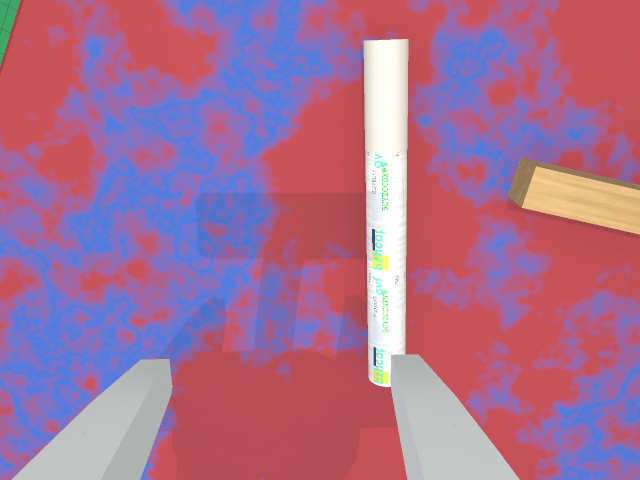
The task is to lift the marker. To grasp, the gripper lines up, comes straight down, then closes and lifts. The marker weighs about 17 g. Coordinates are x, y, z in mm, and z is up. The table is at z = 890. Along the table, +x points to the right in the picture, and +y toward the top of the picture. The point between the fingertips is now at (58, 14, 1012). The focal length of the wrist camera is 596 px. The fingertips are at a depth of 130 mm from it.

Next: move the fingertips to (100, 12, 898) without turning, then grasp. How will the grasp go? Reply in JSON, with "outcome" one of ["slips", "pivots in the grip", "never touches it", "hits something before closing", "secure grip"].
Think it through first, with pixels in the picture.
Open fingertips: (344, 225) and (464, 223)
Their height above the table: 8 mm
Way in: clear.
The fingers overlap it by 9 mm from their tips.
Width at the pads: 16 mm
Once gripped, the pads press on it head-on.
Weight: about 17 g
Center of mass: (386, 223), 1 mm horizontally from the middle of where it's gripped
The pads can hold that.
Answer: {"outcome": "secure grip"}

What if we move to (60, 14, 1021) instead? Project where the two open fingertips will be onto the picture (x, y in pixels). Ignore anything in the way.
(171, 396) and (407, 392)

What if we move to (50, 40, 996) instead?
(143, 236) and (352, 231)
